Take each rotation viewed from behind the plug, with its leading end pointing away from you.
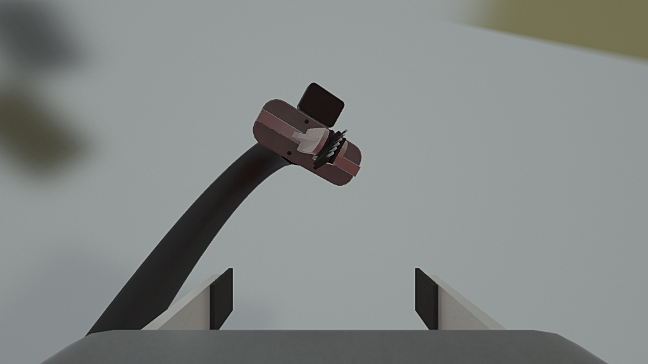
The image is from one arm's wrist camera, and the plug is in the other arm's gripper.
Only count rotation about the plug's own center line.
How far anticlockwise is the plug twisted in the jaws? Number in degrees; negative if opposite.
+9.4
